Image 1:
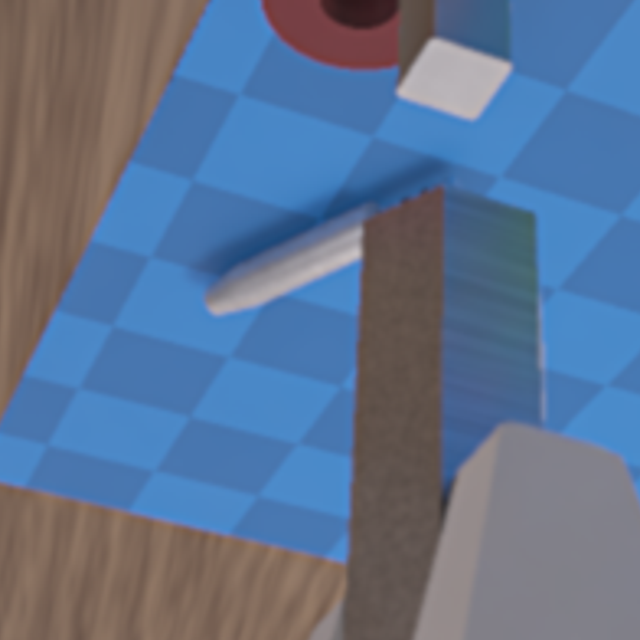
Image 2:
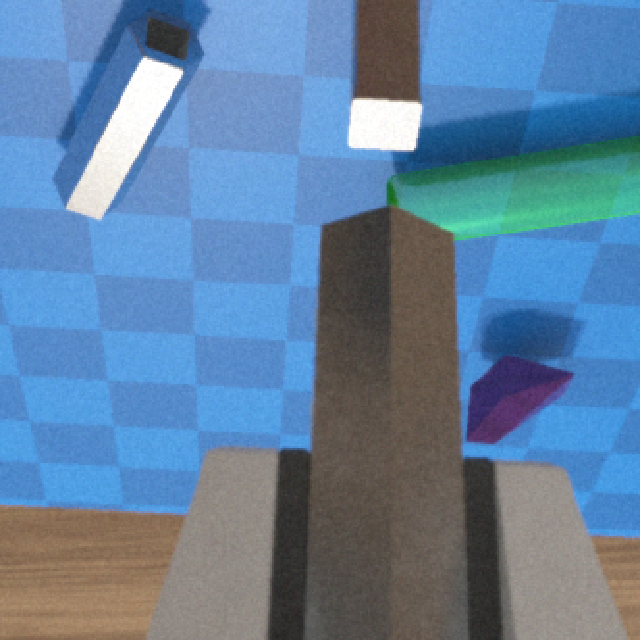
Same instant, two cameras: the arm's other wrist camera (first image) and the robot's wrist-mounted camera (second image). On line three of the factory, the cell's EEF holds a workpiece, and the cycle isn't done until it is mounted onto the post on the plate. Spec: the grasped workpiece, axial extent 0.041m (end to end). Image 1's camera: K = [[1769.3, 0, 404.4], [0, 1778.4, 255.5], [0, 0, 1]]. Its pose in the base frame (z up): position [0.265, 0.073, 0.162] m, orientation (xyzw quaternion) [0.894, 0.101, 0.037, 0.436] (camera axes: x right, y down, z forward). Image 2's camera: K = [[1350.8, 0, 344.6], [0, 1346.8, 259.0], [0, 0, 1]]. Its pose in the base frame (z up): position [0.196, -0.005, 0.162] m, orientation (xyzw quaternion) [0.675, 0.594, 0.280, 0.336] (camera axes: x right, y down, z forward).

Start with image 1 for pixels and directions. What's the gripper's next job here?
It's lined up and straight, so guide it straight on.
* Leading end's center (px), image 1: (452, 244)
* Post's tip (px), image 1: (453, 80)
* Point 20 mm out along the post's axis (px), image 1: (452, 307)
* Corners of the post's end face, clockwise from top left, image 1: (431, 37), (514, 65), (474, 120), (394, 94)
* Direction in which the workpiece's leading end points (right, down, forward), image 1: [0.02, -0.79, 0.62]
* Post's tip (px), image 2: (384, 125)
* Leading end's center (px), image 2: (384, 249)
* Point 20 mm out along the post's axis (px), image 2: (383, 297)
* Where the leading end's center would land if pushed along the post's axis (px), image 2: (384, 125)
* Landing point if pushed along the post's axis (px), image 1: (453, 80)
